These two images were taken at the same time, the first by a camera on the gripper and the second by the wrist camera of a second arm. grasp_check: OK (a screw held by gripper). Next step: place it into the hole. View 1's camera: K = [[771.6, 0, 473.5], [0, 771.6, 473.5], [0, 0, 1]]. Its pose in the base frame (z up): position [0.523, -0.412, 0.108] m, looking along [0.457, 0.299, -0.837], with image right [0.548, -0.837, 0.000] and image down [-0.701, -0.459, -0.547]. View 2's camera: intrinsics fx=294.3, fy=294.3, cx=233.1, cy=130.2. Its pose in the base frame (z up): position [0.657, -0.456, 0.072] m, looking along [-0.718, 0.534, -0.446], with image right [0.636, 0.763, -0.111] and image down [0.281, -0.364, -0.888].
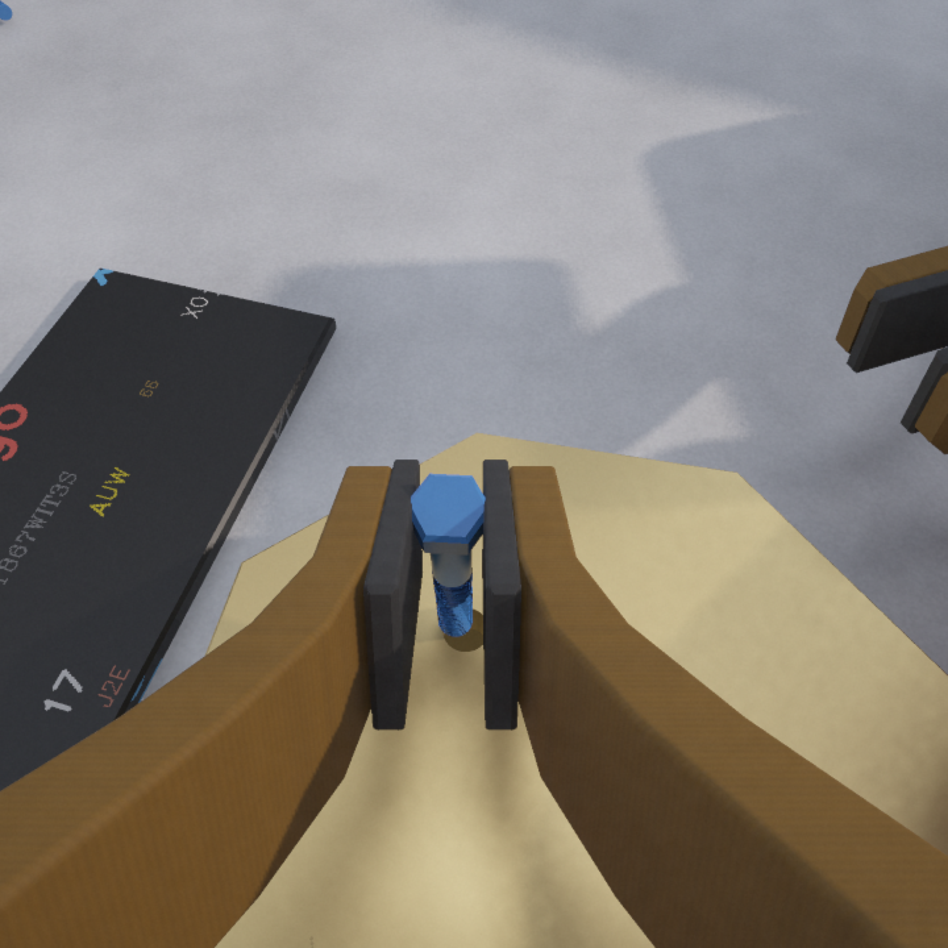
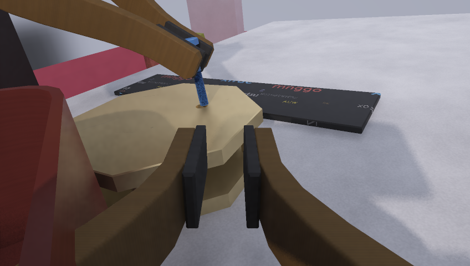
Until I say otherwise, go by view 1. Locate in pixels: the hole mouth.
(465, 629)

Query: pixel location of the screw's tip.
(455, 620)

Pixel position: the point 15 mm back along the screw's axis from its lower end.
(452, 571)

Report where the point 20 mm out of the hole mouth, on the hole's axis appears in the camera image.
(463, 547)

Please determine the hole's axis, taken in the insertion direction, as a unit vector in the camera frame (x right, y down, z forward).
[0.00, 0.55, 0.84]

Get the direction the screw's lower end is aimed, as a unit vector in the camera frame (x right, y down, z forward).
[0.00, 0.49, 0.87]

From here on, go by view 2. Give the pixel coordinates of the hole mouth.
(201, 106)

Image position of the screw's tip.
(204, 104)

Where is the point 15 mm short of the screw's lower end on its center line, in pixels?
(196, 72)

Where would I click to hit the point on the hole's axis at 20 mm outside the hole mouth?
(193, 61)

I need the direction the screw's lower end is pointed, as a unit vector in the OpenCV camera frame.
[0.18, 0.89, 0.42]

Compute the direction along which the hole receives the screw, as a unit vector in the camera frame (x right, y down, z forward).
[0.11, 0.89, 0.45]

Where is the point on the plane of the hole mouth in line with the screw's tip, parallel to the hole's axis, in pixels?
(204, 105)

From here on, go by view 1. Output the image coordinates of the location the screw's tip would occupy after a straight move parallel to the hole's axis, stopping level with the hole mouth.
(455, 621)

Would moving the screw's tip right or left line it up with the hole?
right

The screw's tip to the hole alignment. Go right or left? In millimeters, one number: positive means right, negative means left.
1.1

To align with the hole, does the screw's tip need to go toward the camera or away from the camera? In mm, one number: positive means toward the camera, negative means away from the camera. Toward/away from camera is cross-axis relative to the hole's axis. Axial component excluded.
1.0

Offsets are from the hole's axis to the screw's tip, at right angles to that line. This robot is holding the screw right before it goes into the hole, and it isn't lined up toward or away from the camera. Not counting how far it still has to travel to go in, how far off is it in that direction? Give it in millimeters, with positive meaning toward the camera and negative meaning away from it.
-1.0 mm

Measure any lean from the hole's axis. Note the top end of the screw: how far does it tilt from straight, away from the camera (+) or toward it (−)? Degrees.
-4°
